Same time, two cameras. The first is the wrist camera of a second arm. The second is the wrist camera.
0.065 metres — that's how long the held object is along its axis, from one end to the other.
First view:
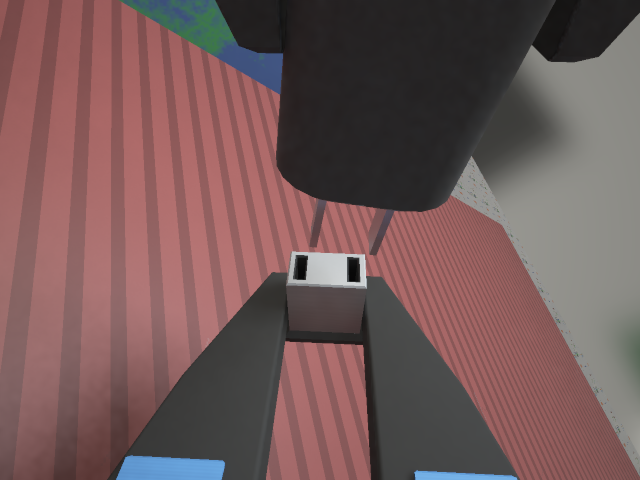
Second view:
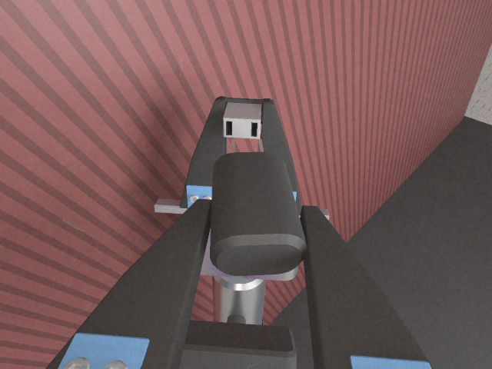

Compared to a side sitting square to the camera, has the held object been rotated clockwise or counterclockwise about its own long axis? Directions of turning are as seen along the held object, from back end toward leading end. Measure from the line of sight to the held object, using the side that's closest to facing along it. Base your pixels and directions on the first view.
Counterclockwise
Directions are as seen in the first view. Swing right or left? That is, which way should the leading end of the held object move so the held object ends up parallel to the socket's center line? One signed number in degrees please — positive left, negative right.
-7.8
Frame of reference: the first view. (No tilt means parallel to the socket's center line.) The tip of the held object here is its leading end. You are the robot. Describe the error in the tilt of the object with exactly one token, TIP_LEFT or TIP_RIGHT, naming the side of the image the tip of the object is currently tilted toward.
TIP_LEFT
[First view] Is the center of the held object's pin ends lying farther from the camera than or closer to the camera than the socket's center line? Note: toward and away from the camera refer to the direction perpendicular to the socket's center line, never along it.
Closer
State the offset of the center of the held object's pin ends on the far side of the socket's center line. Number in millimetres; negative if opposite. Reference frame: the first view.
-2.0
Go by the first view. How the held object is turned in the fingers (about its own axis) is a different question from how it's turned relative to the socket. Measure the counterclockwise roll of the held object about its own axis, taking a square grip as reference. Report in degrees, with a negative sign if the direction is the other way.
-0.3
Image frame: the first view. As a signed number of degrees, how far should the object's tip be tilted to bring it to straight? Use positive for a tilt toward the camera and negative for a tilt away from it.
+3.8°
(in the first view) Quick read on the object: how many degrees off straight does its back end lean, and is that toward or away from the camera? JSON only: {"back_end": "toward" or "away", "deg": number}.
{"back_end": "toward", "deg": 3.8}
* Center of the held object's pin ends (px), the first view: (342,241)
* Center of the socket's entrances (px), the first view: (327,268)
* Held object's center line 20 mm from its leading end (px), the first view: (364,167)
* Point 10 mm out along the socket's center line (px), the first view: (328,238)
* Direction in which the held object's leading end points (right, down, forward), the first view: [-0.14, 0.65, 0.75]
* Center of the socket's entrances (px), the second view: (241,129)
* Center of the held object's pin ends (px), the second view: (246,144)
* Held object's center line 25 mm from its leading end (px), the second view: (250,178)
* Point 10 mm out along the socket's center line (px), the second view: (239,138)
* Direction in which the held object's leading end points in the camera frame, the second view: [-0.06, -0.67, 0.74]
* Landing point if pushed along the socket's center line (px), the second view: (247,133)
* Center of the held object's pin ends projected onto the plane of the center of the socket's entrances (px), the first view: (340,275)
